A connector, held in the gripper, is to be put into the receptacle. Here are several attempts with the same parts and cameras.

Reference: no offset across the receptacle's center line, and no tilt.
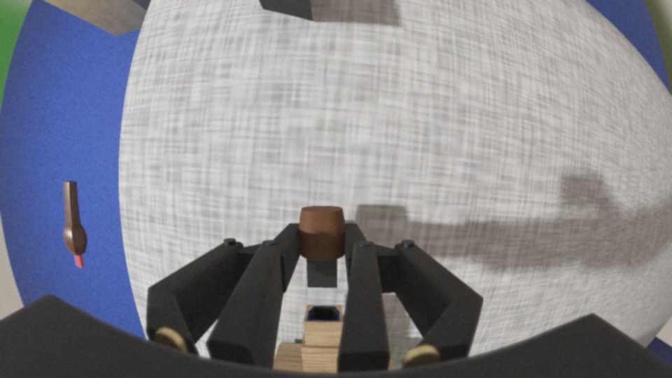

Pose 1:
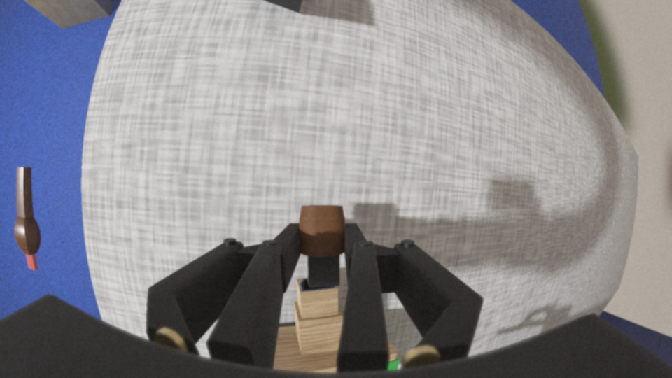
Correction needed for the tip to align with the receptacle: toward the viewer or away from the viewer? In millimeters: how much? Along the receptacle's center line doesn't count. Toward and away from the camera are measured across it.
Away, 11 mm
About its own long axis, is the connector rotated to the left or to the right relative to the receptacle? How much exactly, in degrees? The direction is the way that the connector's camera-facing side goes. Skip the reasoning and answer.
Left, 3.5°
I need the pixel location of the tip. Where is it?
(322, 282)
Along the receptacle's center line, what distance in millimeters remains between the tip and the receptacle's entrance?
6 mm
